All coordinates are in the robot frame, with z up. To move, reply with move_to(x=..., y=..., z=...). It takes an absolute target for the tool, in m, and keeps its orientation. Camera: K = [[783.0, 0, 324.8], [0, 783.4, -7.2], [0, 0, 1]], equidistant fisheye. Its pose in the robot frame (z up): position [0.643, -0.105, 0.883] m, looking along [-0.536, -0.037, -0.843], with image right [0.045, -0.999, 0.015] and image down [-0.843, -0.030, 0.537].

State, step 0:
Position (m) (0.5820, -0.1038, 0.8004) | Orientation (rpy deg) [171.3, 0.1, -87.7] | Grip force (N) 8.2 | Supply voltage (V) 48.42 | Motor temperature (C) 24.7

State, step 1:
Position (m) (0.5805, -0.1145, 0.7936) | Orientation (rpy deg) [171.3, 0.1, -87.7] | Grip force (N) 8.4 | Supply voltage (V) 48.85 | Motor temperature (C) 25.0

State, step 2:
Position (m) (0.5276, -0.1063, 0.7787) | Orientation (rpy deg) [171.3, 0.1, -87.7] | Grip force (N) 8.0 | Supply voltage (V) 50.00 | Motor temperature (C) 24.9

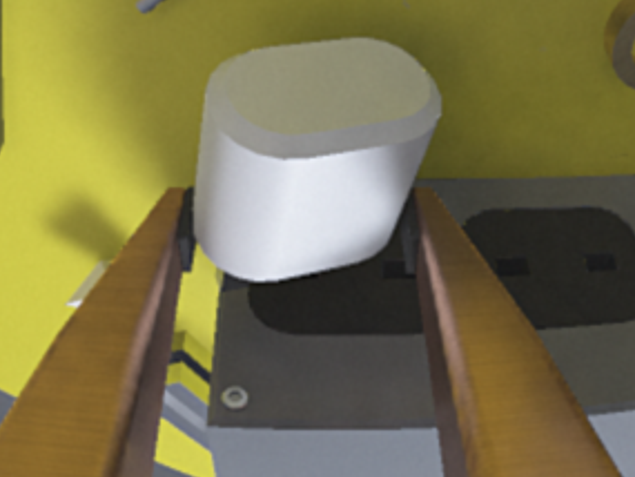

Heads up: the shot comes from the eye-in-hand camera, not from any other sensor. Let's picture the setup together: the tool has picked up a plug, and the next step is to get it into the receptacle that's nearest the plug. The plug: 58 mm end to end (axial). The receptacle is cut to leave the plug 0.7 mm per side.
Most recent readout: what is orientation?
[171.3, 0.1, -87.7]
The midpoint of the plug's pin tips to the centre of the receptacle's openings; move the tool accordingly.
move_to(x=0.5230, y=-0.1220, z=0.7734)
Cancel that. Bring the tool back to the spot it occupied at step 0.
move_to(x=0.5820, y=-0.1038, z=0.8004)
